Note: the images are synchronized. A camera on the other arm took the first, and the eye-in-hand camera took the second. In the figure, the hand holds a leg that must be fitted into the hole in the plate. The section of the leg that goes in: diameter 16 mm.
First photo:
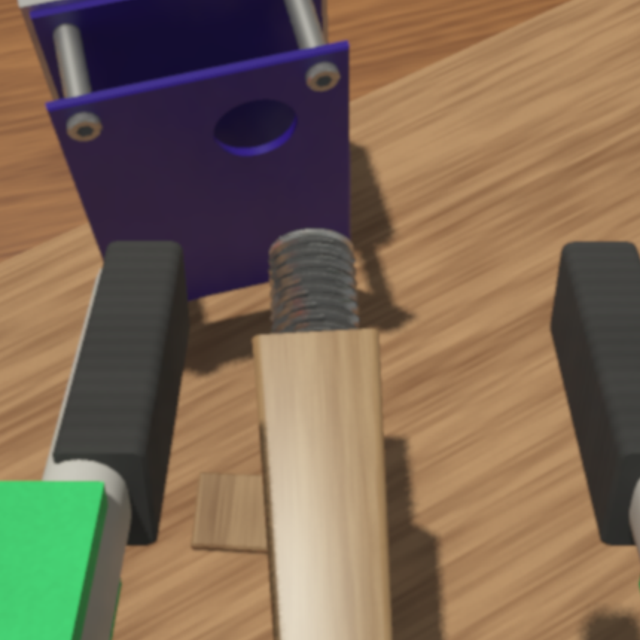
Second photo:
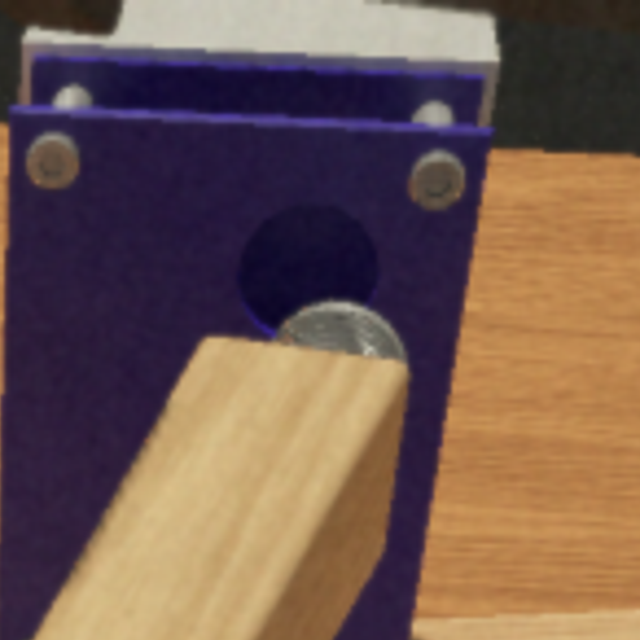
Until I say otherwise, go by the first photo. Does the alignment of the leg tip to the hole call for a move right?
No

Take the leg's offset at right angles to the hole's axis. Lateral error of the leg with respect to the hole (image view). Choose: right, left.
Right

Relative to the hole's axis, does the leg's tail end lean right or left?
Left

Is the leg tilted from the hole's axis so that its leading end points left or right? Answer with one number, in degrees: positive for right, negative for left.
11
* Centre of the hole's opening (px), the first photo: [255, 128]
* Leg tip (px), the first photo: [311, 250]
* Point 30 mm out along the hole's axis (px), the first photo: [291, 256]
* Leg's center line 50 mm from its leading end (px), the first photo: [325, 513]
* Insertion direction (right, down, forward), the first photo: [-0.24, -0.85, 0.46]
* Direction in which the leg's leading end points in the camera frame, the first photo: [-0.05, -0.88, 0.46]
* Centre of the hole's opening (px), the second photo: [307, 275]
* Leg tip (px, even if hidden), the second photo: [337, 371]
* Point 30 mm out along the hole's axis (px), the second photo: [301, 368]
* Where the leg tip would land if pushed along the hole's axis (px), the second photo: [340, 279]
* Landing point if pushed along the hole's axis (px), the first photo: [275, 124]

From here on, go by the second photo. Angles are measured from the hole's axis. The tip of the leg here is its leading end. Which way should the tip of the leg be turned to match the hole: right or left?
Left

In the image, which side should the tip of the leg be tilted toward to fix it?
Left
